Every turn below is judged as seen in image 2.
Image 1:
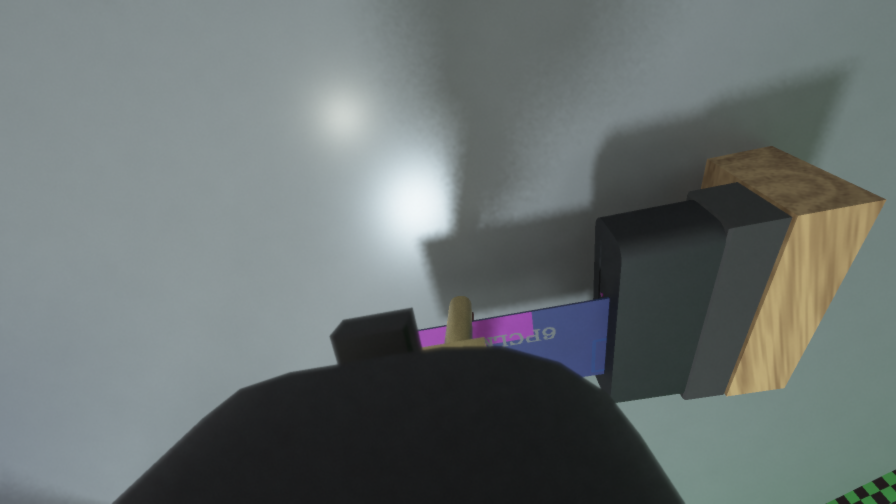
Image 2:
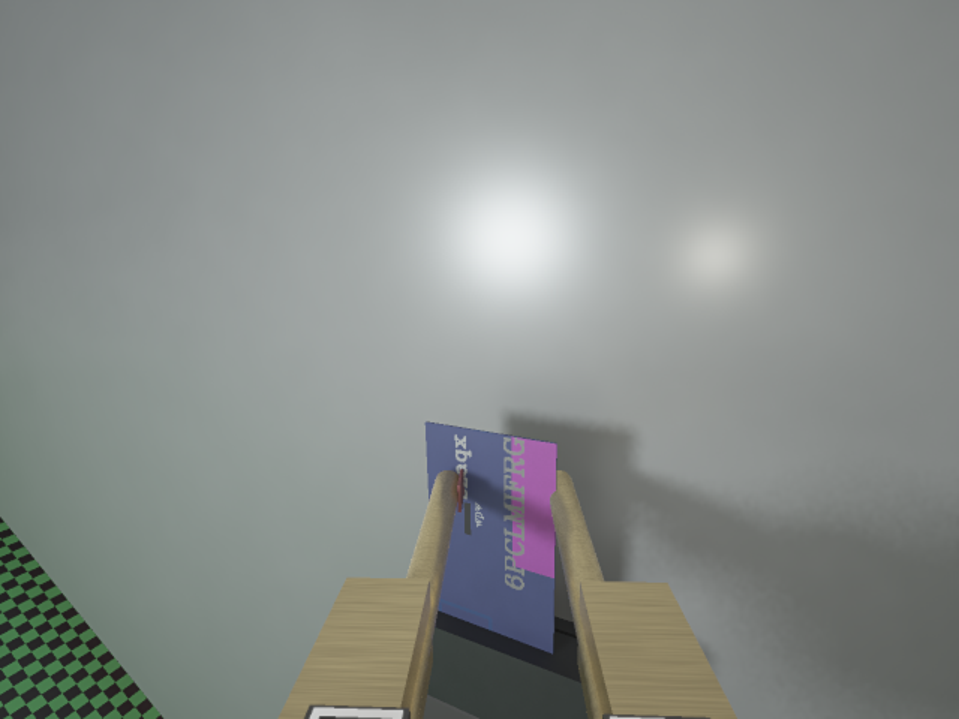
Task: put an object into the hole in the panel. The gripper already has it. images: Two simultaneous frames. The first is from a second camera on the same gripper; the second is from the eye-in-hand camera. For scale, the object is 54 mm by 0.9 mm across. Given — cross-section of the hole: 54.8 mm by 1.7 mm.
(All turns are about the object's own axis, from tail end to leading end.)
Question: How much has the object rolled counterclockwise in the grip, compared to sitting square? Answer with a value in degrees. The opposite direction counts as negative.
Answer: -25
